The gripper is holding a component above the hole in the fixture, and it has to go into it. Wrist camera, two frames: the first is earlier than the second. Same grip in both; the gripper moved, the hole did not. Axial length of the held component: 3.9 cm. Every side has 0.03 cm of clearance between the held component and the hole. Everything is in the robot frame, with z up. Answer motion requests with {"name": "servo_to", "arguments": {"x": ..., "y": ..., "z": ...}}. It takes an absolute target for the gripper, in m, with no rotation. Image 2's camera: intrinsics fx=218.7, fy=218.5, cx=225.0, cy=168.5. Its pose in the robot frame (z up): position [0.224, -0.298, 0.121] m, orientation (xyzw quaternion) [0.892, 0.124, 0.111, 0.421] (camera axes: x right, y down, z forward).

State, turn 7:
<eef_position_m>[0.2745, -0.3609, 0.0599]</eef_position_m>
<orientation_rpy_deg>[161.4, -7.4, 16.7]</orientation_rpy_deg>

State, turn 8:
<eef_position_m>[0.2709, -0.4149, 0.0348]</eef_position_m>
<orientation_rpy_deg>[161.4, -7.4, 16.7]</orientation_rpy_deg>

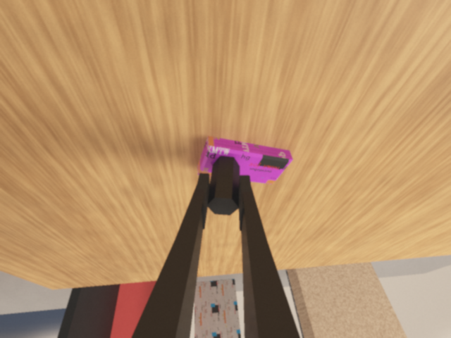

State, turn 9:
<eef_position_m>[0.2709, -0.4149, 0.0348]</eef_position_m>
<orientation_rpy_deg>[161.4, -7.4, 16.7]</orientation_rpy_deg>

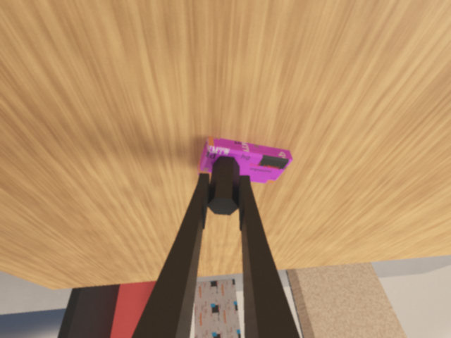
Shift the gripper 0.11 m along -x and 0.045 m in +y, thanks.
{"name": "servo_to", "arguments": {"x": 0.1609, "y": -0.3699, "z": 0.0348}}
